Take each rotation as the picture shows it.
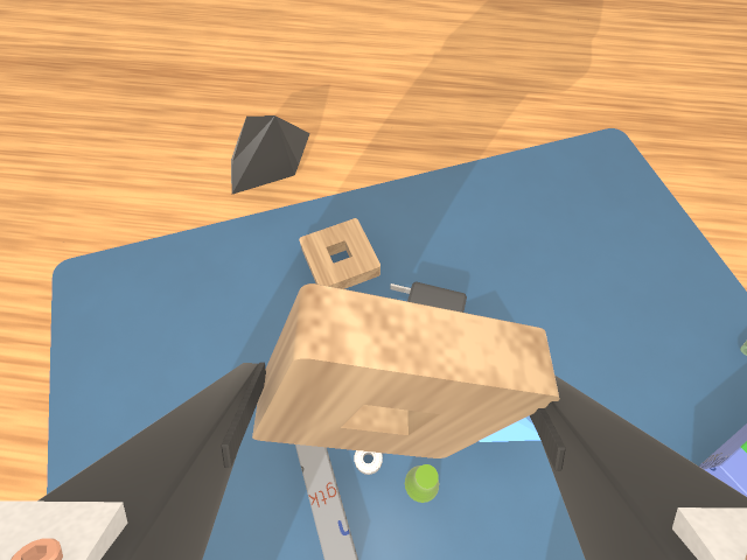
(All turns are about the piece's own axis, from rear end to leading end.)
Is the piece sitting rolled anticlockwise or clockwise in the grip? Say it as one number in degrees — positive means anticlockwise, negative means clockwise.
-20
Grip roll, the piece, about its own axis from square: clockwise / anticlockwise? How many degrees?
clockwise, 20 deg
